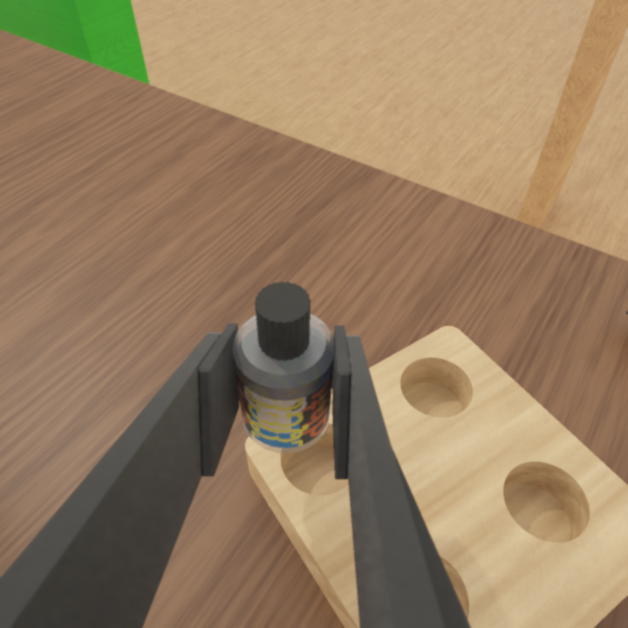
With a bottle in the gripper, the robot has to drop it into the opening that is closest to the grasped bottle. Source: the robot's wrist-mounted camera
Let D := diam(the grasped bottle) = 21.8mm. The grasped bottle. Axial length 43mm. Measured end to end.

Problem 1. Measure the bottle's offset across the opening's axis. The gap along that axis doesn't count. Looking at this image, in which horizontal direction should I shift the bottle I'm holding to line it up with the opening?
To the right.
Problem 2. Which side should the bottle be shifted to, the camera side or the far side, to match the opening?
The far side, 1.2 mm.
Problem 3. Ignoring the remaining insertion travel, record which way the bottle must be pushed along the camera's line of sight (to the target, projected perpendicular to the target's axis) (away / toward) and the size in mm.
Away, 1.2 mm
